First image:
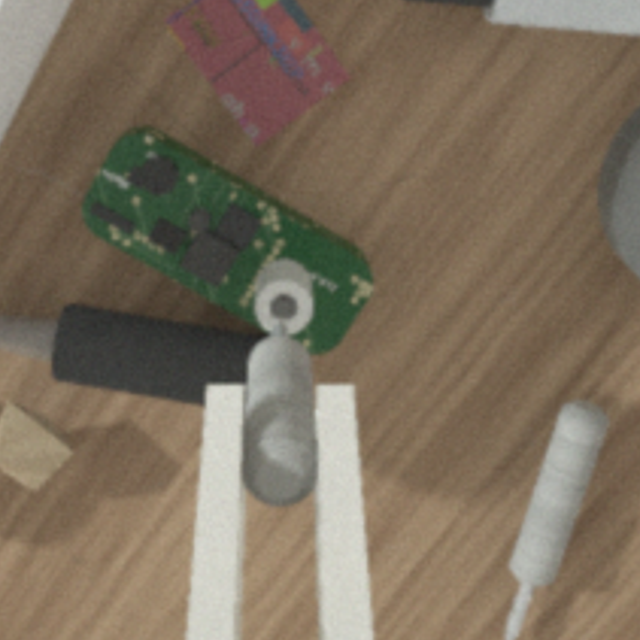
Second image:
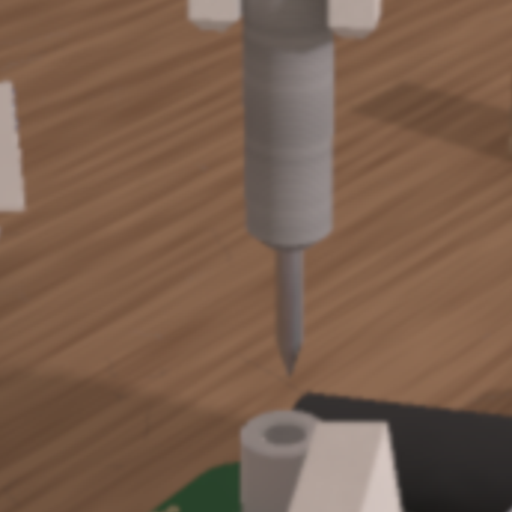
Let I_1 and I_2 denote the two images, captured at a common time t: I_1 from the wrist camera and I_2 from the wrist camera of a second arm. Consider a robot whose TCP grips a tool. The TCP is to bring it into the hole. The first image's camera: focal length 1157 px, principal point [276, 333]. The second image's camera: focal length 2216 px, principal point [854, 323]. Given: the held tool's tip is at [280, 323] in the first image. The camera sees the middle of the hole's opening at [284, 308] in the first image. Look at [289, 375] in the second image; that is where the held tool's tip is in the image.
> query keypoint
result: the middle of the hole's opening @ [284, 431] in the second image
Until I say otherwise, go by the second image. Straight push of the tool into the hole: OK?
Yes. It's lined up and straight, so slide it straight in.
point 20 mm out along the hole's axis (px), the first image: [284, 342]
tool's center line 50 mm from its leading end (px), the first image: [280, 432]
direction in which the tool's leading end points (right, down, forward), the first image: [0.00, -0.34, 0.94]
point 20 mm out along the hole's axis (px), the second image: [283, 300]
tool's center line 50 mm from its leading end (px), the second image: [287, 21]
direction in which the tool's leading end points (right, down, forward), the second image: [-0.12, 0.87, 0.48]
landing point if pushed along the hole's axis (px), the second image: [290, 431]
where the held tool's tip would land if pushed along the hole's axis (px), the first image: [280, 308]
